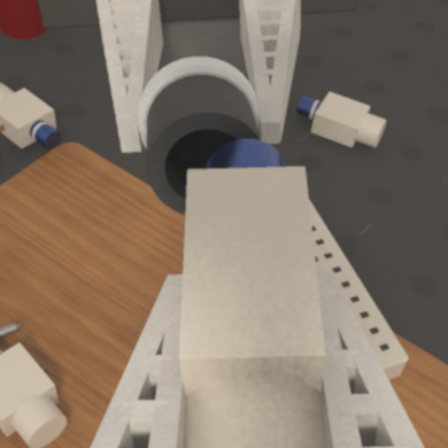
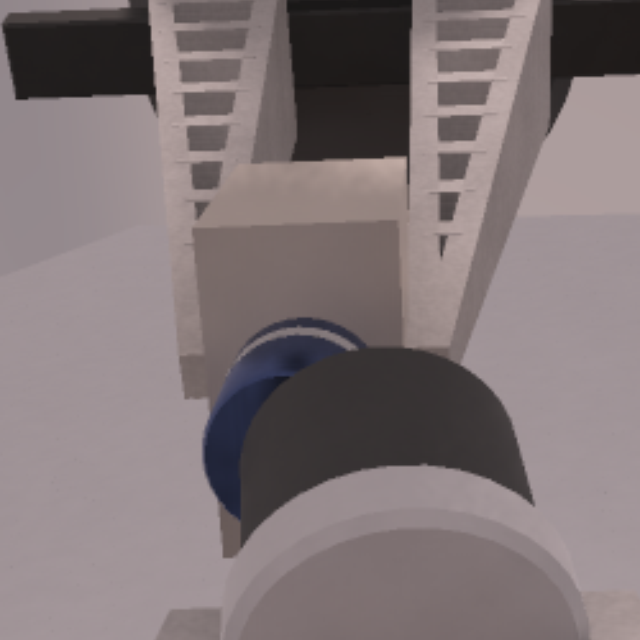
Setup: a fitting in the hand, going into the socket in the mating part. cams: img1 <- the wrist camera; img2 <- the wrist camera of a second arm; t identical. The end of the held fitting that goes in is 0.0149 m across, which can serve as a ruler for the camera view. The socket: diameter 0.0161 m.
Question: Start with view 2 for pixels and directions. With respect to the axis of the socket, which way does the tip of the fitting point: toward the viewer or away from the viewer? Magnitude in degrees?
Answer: 14° toward
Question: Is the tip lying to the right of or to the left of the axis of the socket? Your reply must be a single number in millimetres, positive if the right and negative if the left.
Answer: -7.2
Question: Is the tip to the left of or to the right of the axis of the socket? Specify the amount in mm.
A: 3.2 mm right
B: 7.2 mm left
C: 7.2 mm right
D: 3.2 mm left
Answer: B
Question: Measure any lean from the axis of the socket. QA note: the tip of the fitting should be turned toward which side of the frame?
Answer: Right
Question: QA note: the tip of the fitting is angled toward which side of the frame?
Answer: Left
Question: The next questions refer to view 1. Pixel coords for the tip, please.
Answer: (245, 167)
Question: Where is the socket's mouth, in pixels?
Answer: (207, 167)
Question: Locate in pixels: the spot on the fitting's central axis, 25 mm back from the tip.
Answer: (249, 271)
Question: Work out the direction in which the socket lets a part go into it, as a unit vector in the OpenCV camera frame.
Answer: [-0.11, -0.58, 0.80]
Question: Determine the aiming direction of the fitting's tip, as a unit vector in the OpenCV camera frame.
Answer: [-0.02, -0.77, 0.64]
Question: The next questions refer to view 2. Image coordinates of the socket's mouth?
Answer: (379, 469)
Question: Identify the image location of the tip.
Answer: (290, 458)
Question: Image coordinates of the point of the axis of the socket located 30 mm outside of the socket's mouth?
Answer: (355, 297)
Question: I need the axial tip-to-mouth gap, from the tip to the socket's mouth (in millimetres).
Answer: 2.0
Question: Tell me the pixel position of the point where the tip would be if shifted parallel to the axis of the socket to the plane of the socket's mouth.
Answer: (291, 472)
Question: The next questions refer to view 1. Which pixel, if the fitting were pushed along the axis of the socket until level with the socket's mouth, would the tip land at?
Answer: (244, 162)
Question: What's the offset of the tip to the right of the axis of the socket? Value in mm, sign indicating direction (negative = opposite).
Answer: +7.2
